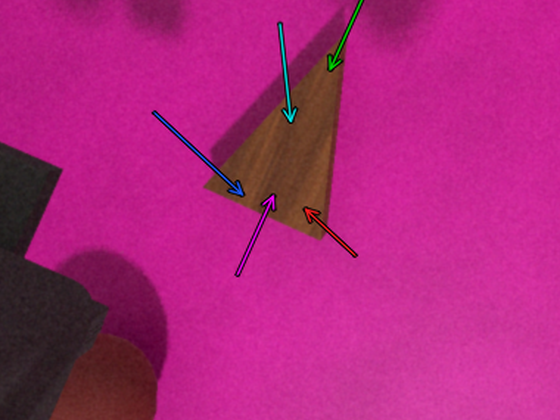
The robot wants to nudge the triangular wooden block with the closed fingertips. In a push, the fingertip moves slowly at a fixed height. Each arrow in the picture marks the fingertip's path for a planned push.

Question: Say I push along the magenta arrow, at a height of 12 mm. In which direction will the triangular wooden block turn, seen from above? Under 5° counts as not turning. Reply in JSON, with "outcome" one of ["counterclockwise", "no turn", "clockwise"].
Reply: {"outcome": "no turn"}
